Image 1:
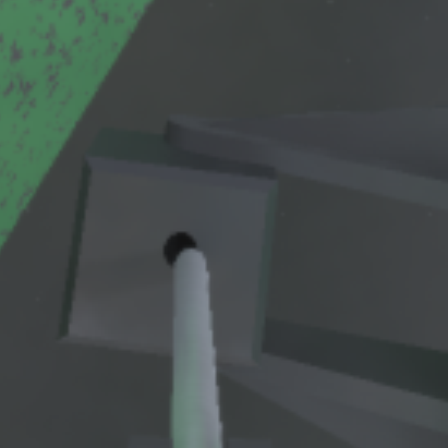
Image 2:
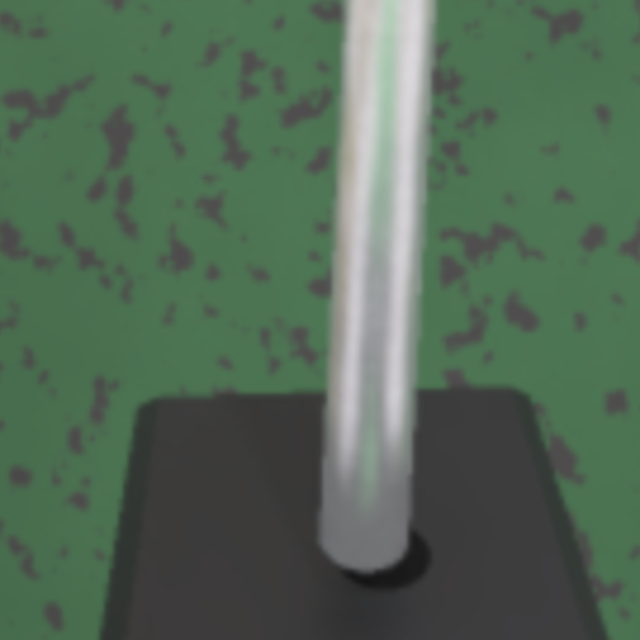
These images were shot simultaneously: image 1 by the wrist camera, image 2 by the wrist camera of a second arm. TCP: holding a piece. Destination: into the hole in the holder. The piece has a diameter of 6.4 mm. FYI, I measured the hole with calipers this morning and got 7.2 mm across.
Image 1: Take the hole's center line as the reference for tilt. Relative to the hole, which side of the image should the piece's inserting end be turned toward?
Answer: Right

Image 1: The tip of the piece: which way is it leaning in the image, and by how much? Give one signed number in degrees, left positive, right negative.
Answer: 2°

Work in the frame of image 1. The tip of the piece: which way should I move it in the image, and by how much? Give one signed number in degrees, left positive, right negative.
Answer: -2°

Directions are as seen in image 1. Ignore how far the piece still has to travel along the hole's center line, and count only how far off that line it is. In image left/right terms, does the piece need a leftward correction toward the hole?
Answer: Yes

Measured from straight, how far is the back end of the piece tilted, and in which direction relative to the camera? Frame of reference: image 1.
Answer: 2°, toward the camera

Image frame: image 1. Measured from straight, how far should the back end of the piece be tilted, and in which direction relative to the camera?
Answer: 2°, away from the camera

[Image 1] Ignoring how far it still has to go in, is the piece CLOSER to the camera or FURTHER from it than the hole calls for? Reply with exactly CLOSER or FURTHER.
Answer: FURTHER

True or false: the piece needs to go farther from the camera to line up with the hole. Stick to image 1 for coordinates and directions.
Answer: False

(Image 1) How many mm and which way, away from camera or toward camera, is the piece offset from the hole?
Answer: 1.8 mm away from the camera.
